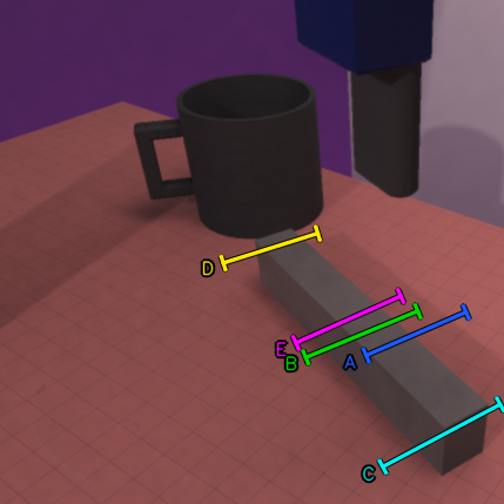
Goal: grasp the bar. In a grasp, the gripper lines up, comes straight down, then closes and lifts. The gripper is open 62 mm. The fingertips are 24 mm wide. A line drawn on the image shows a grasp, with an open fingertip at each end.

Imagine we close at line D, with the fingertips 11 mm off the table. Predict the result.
The fingers miss it, and close on air.
